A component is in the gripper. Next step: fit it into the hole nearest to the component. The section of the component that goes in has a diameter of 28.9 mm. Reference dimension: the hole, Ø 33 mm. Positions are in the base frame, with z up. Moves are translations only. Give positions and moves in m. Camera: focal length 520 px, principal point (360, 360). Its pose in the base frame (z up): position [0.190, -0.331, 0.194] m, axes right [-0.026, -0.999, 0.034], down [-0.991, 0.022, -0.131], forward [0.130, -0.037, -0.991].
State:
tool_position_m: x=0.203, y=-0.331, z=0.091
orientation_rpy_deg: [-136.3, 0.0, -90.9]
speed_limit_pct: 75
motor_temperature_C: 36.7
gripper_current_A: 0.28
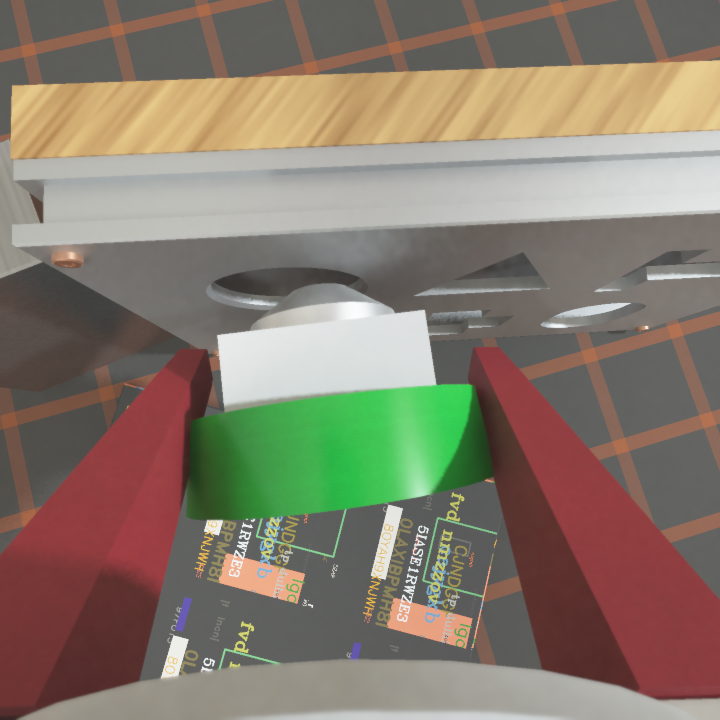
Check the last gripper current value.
0.28 A
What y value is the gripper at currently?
-0.331
